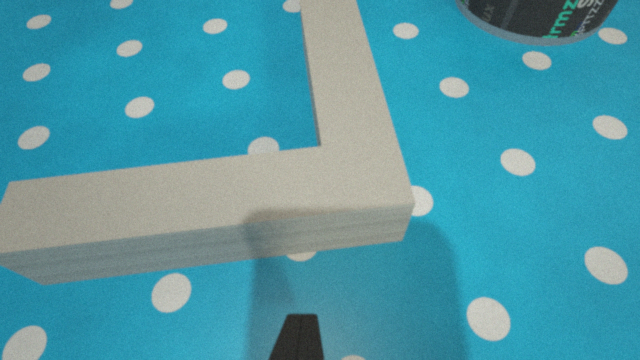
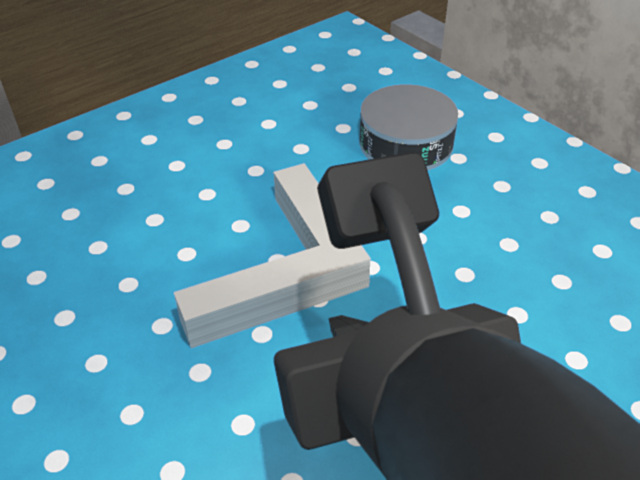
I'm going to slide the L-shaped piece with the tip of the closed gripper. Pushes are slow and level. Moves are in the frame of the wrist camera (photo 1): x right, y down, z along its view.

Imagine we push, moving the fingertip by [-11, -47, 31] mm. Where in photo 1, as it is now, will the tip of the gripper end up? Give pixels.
[279, 175]

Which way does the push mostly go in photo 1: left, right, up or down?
up

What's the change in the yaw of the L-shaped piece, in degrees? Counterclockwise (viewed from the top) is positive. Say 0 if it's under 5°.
0

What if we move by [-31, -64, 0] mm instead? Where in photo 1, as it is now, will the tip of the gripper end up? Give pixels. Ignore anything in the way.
[205, 120]

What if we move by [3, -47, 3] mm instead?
[313, 175]
